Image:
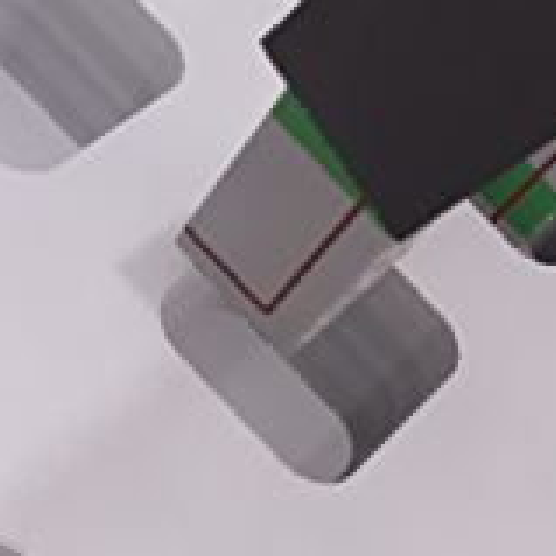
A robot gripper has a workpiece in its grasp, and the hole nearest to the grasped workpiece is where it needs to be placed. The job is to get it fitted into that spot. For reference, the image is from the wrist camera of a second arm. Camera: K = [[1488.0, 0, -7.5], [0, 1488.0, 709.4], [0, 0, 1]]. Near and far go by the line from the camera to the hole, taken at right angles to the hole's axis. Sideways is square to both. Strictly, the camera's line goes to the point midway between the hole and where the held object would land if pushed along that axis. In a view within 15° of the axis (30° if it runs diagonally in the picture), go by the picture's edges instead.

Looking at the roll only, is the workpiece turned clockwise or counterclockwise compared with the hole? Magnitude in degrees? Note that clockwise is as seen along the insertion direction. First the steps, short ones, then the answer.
Across its tip, its midline runs from (233, 202) to (336, 308)
Matched to the hole, that would run from (233, 202) to (336, 308)
So it's rolled about 0°
Final answer: 0 deg
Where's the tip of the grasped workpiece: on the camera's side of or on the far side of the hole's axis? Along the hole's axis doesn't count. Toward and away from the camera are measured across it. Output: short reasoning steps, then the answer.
Tip at (284, 255), hole at (315, 332)
Gap along the axis ≈ 1.4 mm
Pushed straight in, it lands at (275, 266)
Its miss has a component of 22.4 px away from the camera
Scale that way ≈ 8.98 px/mm
Offset = 22.4 / 8.98 = 2.5 mm
Final answer: far side
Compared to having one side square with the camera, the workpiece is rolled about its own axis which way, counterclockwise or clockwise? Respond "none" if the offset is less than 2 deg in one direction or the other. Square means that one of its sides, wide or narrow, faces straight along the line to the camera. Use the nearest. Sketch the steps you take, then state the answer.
Across its tip, its midline runs from (233, 202) to (336, 308)
Square to the camera, that would run from (228, 206) to (340, 304)
So it's rolled about 7° clockwise
Final answer: clockwise
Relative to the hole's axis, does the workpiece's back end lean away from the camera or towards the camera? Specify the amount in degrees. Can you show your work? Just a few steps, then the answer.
If it were straight, the workpiece would be seen about 49° from end-on
It's seen about 50° from end-on
Its back end leans 50 - 49 = 1° away from the camera, so its tip points towards the camera
Final answer: away, 1 deg
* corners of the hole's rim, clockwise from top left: (138, 312), (309, 177), (476, 351), (322, 504)
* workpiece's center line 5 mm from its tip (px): (319, 214)
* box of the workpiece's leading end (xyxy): [176, 161, 386, 356]
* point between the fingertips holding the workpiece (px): (464, 40)
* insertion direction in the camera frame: [-0.35, 0.35, 0.87]
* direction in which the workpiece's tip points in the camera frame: [-0.35, 0.36, 0.87]
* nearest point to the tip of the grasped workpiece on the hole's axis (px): (325, 322)
